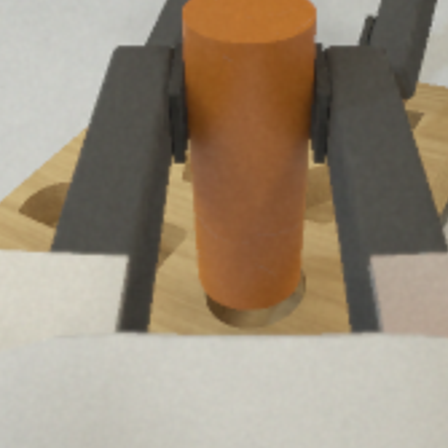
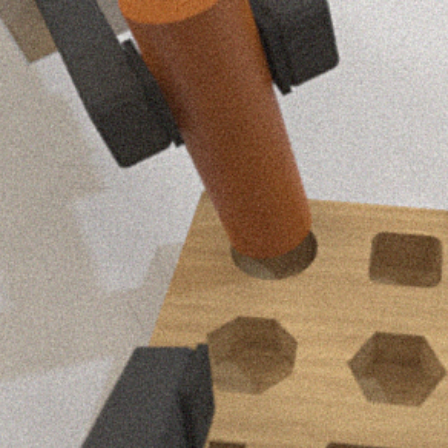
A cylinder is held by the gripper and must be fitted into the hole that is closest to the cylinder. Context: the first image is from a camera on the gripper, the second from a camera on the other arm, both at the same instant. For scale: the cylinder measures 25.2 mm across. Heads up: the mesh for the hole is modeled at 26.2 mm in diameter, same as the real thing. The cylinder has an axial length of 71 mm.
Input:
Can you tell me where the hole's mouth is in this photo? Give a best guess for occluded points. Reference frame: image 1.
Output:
(255, 288)
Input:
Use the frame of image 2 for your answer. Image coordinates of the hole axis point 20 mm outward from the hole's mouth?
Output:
(268, 195)
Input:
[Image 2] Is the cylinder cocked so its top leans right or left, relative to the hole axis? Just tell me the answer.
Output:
left
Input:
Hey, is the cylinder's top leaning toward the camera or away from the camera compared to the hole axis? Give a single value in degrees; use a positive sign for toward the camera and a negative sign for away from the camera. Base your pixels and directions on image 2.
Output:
+3
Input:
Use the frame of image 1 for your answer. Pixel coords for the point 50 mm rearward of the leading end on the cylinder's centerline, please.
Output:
(249, 102)
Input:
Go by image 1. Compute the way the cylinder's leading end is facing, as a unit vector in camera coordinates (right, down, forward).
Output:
[0.00, 0.86, 0.52]
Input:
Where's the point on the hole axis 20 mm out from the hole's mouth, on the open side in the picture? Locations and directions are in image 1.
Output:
(239, 234)
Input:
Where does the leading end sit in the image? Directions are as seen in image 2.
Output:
(269, 224)
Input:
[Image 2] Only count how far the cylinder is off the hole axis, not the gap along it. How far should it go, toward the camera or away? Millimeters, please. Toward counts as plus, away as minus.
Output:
+1 mm
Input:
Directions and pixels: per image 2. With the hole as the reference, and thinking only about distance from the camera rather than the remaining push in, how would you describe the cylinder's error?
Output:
Further from the camera than the target
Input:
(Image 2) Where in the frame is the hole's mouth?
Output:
(274, 247)
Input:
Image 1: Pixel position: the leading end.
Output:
(249, 271)
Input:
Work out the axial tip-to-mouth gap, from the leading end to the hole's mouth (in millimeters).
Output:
8 mm
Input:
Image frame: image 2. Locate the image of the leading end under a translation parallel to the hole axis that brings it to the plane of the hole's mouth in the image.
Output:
(272, 244)
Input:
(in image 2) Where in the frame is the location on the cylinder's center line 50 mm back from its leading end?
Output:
(212, 73)
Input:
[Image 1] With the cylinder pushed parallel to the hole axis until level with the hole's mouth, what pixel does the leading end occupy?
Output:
(255, 292)
